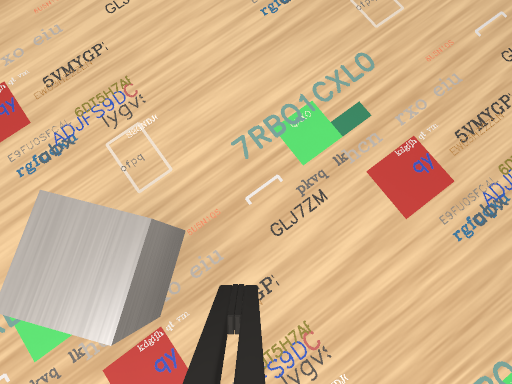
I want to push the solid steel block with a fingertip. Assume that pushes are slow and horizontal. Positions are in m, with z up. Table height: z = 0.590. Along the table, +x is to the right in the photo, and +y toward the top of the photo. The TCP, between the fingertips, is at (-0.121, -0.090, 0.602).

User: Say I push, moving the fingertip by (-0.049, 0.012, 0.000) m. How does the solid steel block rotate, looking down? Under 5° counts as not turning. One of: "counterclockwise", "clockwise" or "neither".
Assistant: neither

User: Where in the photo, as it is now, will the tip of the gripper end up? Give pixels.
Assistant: (131, 264)

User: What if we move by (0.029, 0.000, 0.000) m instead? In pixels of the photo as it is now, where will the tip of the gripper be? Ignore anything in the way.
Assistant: (303, 291)

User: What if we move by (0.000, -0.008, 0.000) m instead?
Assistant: (238, 310)

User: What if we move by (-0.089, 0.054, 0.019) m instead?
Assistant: (26, 163)

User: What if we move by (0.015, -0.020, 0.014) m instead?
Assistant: (273, 347)

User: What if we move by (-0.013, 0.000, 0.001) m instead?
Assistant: (208, 292)

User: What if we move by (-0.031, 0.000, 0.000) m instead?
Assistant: (169, 291)
